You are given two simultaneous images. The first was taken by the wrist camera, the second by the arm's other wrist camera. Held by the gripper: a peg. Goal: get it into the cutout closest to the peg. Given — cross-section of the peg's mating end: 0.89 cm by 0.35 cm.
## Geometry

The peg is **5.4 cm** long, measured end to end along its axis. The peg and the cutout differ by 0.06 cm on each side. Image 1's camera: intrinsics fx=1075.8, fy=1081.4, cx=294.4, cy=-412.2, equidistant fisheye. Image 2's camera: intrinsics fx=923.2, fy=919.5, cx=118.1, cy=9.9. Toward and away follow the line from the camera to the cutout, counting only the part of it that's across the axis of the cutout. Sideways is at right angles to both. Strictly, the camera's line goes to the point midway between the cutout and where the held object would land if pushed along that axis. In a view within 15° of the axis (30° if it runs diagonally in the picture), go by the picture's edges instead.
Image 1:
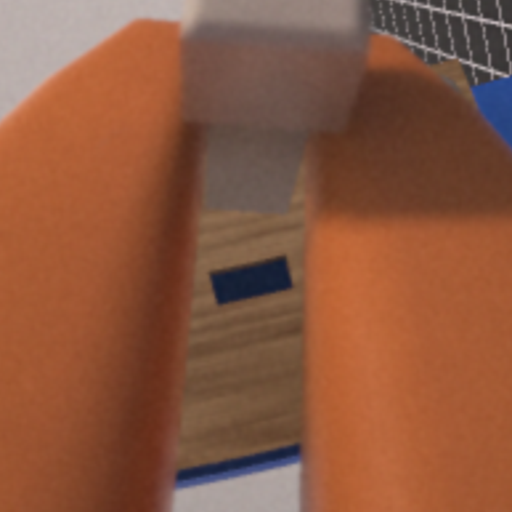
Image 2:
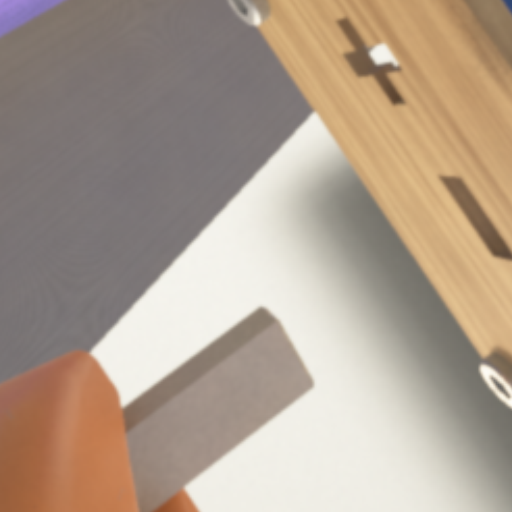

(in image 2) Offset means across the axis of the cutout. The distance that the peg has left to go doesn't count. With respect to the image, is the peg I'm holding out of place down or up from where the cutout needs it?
up
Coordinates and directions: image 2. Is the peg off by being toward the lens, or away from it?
Away from the lens, 4.3 mm.
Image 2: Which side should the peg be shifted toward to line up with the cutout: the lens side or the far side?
the lens side
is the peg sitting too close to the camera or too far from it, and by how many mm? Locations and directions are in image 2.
too far from the camera, 4.3 mm
